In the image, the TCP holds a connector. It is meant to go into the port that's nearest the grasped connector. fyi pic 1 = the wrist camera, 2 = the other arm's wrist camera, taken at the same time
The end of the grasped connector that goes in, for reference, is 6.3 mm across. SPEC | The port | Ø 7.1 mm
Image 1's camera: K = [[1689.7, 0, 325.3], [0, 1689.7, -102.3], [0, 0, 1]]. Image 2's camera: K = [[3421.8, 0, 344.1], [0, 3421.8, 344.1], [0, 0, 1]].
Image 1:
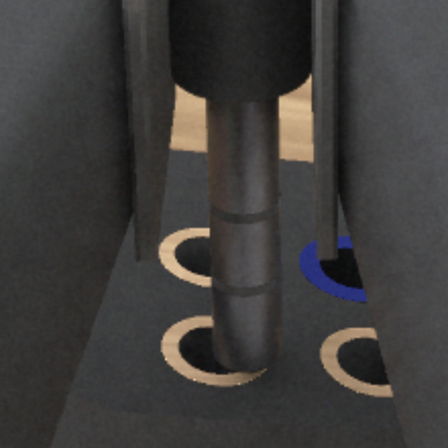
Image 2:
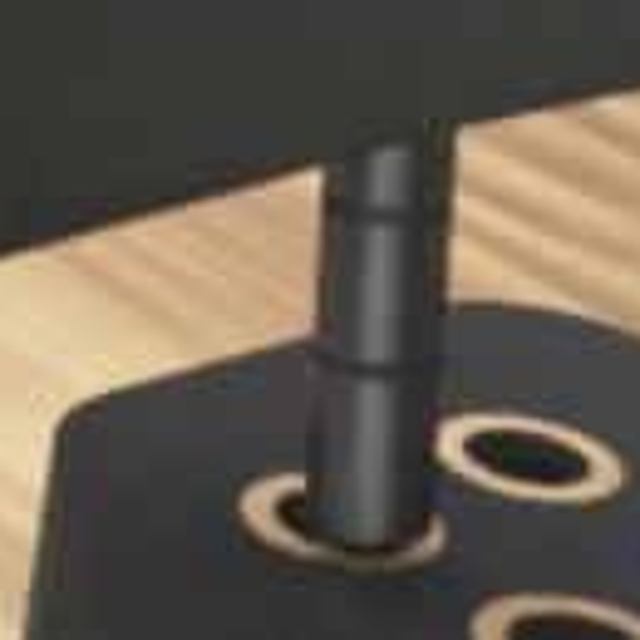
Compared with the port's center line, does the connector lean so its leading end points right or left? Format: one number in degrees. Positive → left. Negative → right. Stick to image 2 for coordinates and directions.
-7
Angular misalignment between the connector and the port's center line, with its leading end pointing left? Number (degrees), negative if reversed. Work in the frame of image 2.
-7
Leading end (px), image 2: (367, 541)
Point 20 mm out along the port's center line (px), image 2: (415, 142)
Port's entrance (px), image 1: (215, 350)
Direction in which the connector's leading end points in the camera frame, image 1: [0.00, 0.93, 0.38]
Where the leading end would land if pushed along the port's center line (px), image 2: (365, 550)
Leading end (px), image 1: (248, 358)
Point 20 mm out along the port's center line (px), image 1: (248, 164)
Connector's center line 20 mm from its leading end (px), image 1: (243, 169)
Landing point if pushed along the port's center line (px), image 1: (247, 362)
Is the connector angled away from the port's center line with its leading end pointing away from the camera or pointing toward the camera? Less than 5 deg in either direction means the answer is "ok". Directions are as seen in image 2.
Toward
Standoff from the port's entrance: 0.5 mm
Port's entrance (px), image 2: (342, 520)
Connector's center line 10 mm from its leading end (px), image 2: (378, 343)
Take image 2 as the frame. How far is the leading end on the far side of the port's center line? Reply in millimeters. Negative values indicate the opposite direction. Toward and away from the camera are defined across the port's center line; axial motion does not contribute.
-2.9
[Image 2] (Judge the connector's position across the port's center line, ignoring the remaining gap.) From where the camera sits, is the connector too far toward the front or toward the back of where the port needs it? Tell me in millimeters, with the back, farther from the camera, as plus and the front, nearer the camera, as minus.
-2.9 mm
